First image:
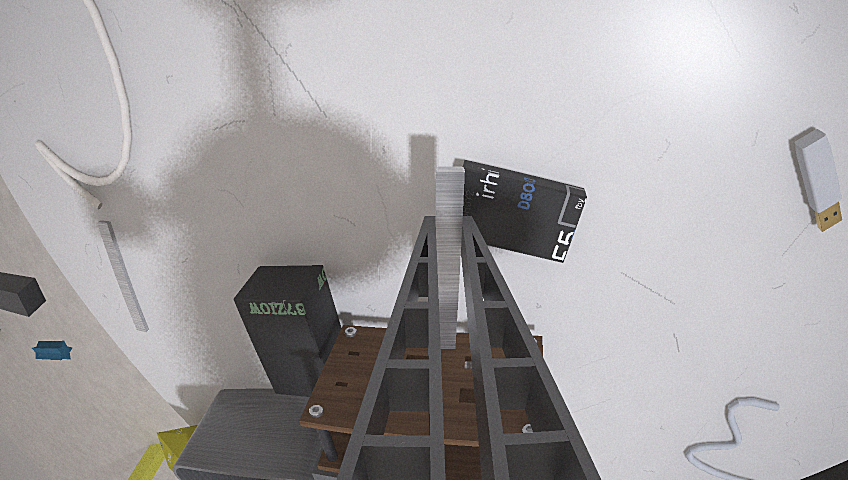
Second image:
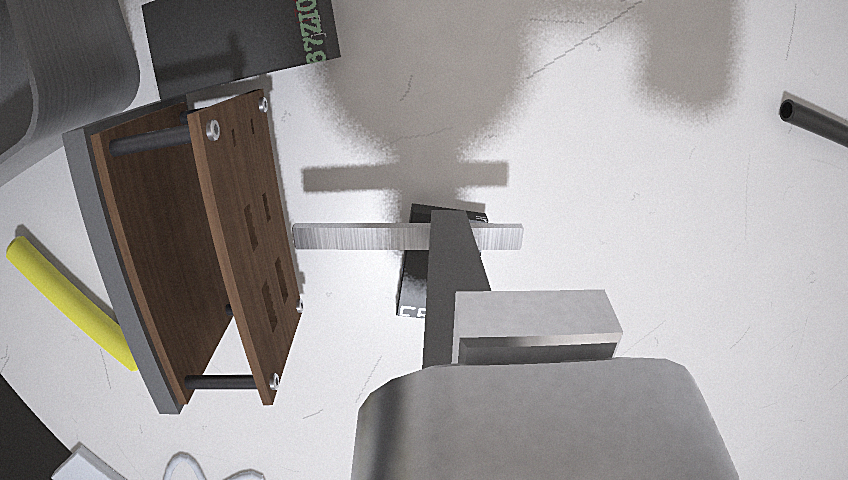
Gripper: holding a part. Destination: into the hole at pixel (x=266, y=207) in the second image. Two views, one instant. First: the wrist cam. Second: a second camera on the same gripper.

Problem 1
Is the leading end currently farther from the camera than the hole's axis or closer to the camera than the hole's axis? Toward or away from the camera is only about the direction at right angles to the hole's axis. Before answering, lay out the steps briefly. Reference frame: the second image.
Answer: The second image: leading end at (293, 236), hole at (266, 207)
The first image: leading end at (444, 347), hole at (417, 358)
Let g be the gap along the axis, d the offset away from the second image's camera, and s the offset downward in the second image
s ≈ 11.0 mm
In the second image it looks 8.6 mm out along the axis: 0.95 g + 0.3 d - 0.01 s = 8.6
In the first image it looks 11.2 mm across the axis (right is positive): 0.56 d + 0.83 s = 11.2
Solving: g = 8.0 mm, d = 3.7 mm
So: Farther
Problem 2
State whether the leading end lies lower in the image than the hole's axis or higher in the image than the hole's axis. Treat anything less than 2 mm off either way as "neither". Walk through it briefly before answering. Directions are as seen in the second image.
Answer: Leading end at (293, 236), hole at (266, 207)
Gap along the axis ≈ 7.9 mm
Pushed straight in, it lands at (272, 238)
Its miss has a component of 31.6 px down in the image
Scale that way ≈ 2.87 px/mm
Offset = 31.6 / 2.87 = 11.0 mm
So: Lower
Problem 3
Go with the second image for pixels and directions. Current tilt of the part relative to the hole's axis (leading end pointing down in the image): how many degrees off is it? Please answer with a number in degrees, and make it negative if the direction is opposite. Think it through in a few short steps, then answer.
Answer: Leading end at (293, 236)
50 mm back along its center line: (437, 236)
If it were straight, that would be at (436, 224)
The difference has a component of 12.5 px down in the image
At about 2.93 px/mm, that's 12.5 / 2.93 = 4.3 mm
Its rear end leans asin(4.3 / 50) = 5° that way, so its leading end points up in the image
So: -5
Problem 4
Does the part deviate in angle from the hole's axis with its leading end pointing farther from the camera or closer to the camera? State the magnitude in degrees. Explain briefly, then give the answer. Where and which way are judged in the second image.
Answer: If it were straight, the part would be seen about 75° from end-on
It's seen about 75° from end-on
Its rear end leans 75 - 75 = 0°
So: 0°
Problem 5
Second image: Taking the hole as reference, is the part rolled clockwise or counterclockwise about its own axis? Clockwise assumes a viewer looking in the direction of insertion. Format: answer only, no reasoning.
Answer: Counterclockwise
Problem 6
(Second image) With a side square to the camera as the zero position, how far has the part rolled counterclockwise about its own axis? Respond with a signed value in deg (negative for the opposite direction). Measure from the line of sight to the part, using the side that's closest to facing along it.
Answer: 33
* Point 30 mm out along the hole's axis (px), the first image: (412, 303)
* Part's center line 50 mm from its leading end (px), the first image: (448, 245)
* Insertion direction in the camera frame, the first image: [0.07, 0.87, 0.50]
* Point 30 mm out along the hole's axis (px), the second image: (351, 198)
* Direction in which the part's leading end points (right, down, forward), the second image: [-1.00, 0.00, 0.00]
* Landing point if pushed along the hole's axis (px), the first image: (445, 361)
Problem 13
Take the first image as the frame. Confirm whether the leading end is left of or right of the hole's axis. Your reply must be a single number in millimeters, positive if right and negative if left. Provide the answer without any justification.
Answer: 11.3
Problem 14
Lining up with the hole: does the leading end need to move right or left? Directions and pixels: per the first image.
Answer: Left
